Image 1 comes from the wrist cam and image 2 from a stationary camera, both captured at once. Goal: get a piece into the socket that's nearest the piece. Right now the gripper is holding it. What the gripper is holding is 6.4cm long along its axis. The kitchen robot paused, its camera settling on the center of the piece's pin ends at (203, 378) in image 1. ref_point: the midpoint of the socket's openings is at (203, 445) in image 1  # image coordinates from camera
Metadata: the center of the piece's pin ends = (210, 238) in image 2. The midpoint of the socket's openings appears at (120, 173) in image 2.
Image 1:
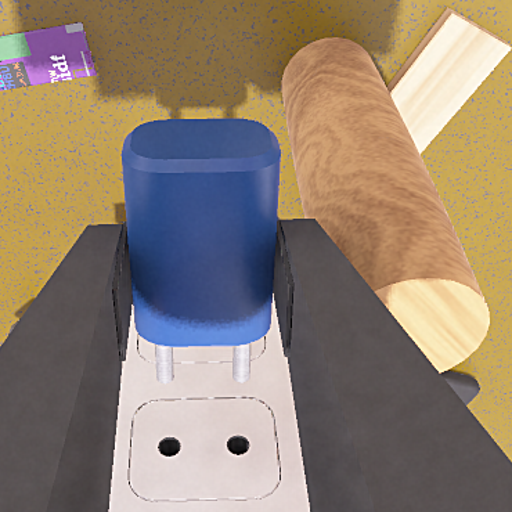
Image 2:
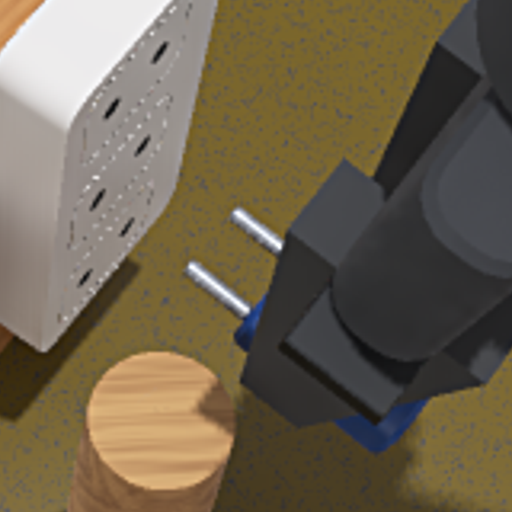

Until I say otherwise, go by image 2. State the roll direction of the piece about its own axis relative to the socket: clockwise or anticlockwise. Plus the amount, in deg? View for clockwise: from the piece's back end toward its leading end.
0.0°
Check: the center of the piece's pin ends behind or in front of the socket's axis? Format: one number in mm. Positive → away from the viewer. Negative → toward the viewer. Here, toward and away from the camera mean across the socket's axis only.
1
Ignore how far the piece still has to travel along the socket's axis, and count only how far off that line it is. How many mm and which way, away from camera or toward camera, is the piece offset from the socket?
1 mm away from the camera.
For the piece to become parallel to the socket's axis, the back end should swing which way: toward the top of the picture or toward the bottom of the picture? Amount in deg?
up, 4.4°
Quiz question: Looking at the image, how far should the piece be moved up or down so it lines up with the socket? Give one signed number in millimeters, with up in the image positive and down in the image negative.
+1 mm
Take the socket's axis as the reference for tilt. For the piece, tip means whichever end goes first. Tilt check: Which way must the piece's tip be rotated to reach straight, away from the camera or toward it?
The tip must be rotated 7.4° away from the camera.
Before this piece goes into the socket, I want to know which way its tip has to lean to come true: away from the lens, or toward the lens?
Away from the lens
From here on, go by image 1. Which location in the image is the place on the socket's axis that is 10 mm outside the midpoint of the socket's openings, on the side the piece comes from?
(203, 424)
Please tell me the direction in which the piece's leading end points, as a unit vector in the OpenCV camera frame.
[0.02, 0.84, 0.55]
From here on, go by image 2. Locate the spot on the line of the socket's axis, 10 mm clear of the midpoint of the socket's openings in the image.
(152, 195)
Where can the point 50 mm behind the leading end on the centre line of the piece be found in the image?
(372, 367)
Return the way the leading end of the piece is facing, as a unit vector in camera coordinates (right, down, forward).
[-0.77, -0.62, 0.15]
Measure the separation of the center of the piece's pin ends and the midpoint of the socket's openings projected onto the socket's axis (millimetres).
28 mm
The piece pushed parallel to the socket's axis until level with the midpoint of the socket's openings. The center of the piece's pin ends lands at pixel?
(118, 176)
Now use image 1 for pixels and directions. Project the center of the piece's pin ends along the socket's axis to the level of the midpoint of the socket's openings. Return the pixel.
(205, 441)
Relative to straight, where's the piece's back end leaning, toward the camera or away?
It's leaning away from the camera.
